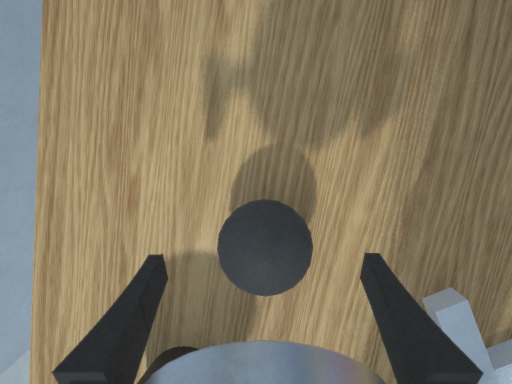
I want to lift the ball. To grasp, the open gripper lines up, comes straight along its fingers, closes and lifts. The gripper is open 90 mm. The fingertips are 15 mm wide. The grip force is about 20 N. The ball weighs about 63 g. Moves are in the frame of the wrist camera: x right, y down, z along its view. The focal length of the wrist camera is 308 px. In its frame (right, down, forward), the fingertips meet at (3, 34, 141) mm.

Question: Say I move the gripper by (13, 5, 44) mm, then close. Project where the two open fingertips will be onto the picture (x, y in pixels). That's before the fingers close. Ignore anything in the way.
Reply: (208, 256) and (358, 255)

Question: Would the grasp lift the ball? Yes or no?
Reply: Yes
